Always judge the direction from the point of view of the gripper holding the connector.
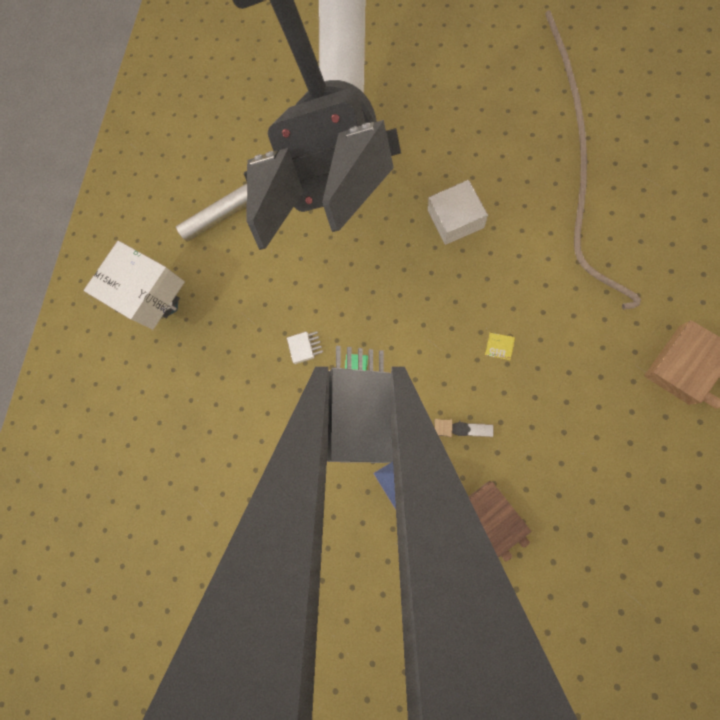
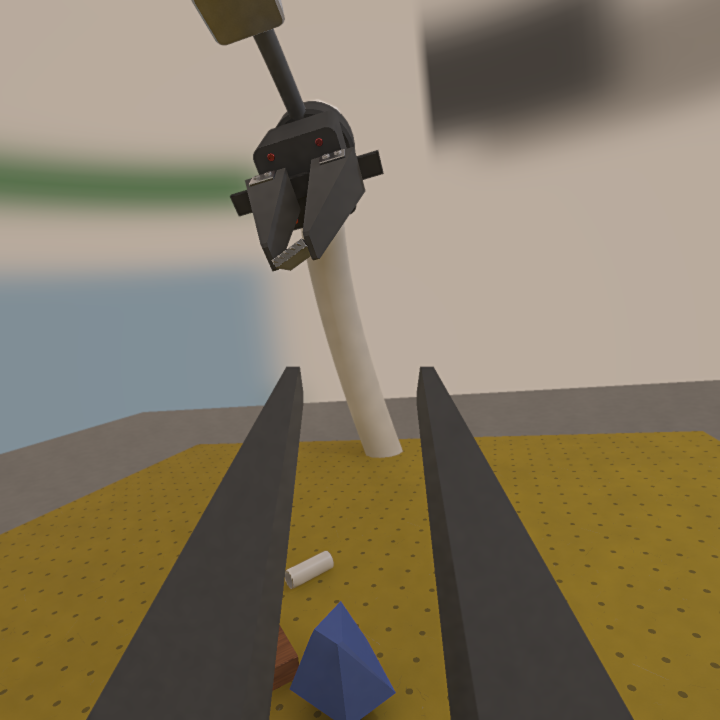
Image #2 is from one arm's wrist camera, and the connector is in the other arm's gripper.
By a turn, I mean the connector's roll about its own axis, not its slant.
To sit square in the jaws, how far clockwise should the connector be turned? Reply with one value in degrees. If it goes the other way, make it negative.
-20
